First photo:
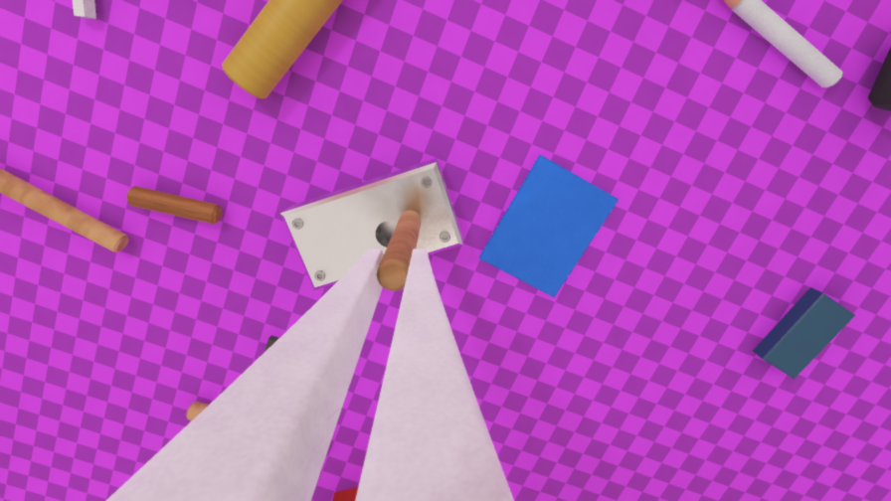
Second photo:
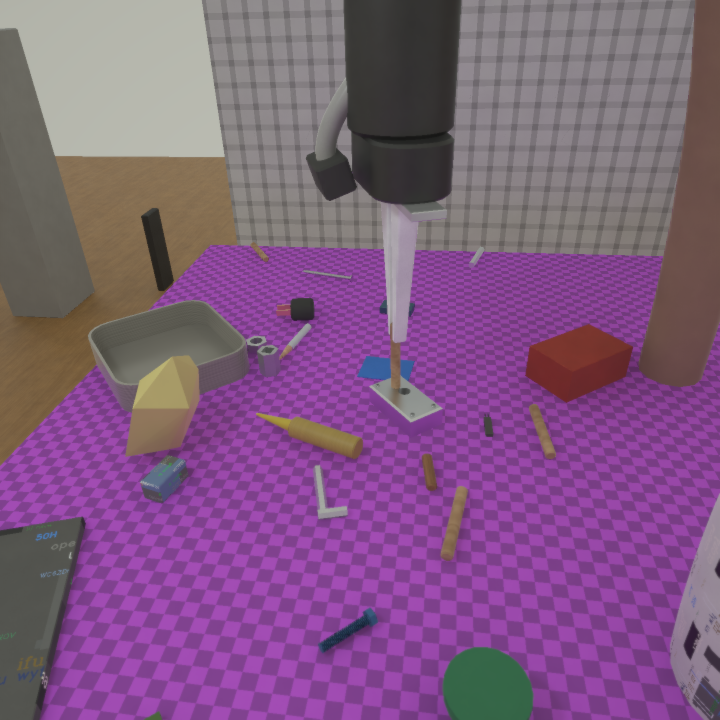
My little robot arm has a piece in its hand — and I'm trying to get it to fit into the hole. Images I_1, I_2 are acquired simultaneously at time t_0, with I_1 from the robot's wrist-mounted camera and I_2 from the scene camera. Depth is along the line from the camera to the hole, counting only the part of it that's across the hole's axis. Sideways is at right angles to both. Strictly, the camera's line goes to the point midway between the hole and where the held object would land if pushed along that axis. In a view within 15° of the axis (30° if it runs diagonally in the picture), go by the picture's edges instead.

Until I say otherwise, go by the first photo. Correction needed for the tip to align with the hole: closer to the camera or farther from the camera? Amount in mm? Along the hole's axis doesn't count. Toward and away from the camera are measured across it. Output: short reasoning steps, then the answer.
The first photo: tip at (410, 220), hole at (389, 234)
The second photo: tip at (395, 386), hole at (404, 391)
Let g be the gap along the axis, d the offset away from the first photo's camera, and s the offset to the right in the first photo
s ≈ 5.6 mm
In the first photo it looks -7.8 mm out along the axis: 0.28 g + 0.96 d - 0.05 s = -7.8
In the second photo it looks 3.6 mm out along the axis: 0.82 g - 0.03 d + 0.57 s = 3.6
Solving: g = 0.2 mm, d = -7.9 mm
Answer: 7.9 mm farther
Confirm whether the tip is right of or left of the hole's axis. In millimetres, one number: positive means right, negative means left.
5.6
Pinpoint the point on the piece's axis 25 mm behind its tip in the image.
(405, 237)
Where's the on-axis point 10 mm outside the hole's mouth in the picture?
(386, 241)
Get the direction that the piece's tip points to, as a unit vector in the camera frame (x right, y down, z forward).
[0.00, -0.28, 0.96]
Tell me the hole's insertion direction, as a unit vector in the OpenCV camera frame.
[0.00, -0.29, 0.96]
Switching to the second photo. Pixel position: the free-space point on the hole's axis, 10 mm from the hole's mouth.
(404, 381)
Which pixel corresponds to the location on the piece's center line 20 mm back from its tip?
(395, 367)
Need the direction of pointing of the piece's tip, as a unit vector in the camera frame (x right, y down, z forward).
[0.04, 0.84, 0.54]
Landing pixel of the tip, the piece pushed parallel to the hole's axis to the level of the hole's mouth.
(395, 387)
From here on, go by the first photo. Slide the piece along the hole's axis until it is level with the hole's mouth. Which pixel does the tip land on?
(410, 220)
